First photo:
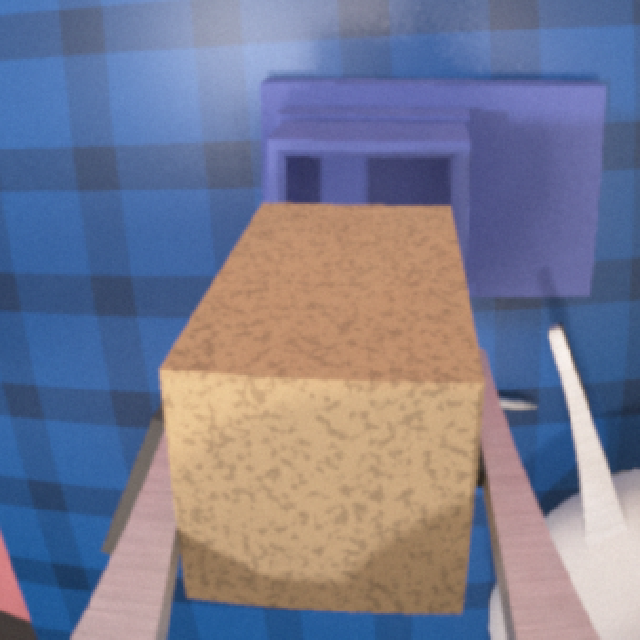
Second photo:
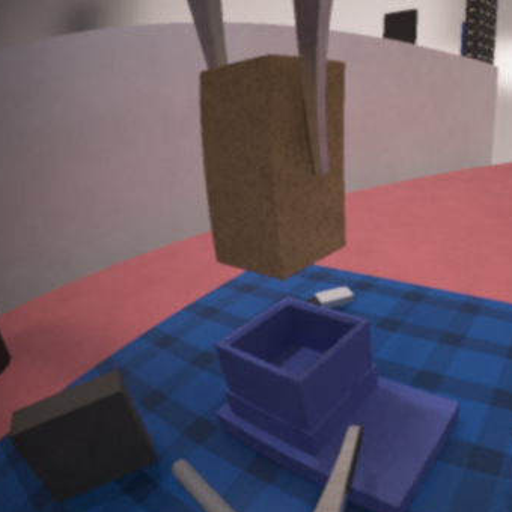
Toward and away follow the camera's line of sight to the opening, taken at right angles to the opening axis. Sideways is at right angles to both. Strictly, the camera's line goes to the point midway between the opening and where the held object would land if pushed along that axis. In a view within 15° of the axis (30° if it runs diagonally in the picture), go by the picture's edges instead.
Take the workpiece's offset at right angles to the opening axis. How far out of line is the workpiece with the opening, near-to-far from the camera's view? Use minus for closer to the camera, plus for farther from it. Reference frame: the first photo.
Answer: -0.9 mm
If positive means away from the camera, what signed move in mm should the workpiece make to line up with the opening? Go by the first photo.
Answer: +0.9 mm
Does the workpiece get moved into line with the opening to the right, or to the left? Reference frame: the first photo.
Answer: right
